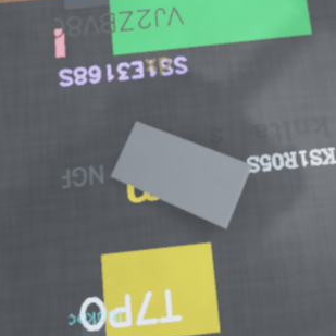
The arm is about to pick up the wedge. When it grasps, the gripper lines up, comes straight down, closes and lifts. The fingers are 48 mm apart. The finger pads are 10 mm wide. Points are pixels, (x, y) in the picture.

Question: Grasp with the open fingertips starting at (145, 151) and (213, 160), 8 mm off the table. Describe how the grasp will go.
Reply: A finger hits the wedge on the way in.
